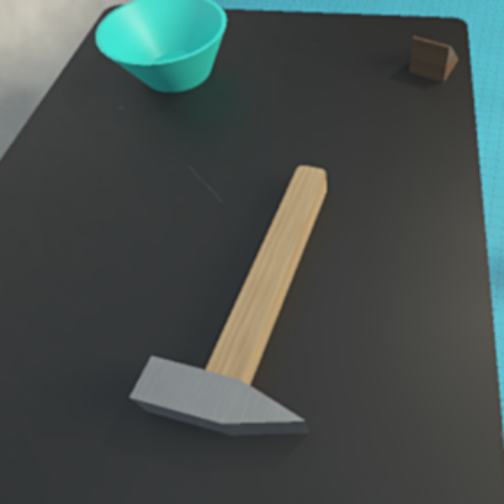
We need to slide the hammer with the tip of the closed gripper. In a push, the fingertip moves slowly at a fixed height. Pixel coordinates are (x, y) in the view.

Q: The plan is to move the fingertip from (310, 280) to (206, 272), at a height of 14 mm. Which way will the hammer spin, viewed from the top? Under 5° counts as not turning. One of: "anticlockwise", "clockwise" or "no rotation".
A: anticlockwise

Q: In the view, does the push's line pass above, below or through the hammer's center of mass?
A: Above it

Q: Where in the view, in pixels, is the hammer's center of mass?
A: (218, 383)

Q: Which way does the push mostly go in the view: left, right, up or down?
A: left
